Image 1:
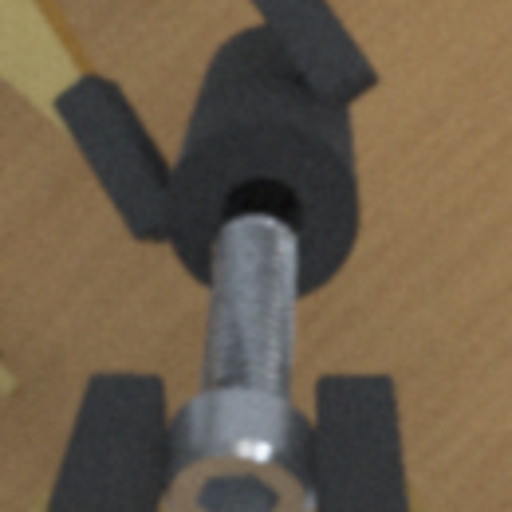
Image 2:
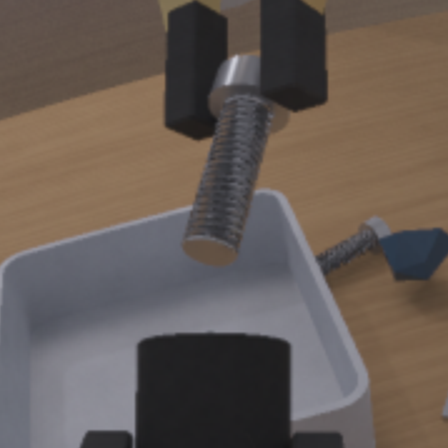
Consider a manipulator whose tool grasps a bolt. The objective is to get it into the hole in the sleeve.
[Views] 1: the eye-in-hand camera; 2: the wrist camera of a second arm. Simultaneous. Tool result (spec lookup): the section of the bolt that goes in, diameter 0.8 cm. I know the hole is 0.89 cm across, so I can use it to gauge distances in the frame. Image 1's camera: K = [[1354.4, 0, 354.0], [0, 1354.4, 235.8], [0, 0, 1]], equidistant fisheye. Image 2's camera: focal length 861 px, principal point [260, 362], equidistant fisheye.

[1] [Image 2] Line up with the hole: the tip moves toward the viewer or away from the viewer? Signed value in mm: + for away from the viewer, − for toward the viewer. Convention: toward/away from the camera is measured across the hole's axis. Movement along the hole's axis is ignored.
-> 1
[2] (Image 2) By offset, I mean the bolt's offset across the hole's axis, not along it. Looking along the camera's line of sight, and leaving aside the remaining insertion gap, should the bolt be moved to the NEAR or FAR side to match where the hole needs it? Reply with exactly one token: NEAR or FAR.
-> FAR
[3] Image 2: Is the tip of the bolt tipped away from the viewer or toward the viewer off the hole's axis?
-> Toward
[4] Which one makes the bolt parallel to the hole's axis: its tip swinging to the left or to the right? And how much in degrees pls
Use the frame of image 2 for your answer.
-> Right, 13°
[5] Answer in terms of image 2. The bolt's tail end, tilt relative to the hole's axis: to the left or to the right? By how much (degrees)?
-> Right, 13°
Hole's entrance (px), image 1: [261, 216]
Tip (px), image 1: [256, 246]
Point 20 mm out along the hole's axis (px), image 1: [253, 291]
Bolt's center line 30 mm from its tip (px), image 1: [238, 487]
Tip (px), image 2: [208, 253]
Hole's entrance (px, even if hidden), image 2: [214, 343]
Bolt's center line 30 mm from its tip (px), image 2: [256, 84]
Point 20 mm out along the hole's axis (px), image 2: [215, 200]
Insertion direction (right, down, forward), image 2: [0.00, 0.99, -0.11]
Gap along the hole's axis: 12 mm
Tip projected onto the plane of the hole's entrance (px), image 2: [207, 342]
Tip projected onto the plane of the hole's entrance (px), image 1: [261, 204]
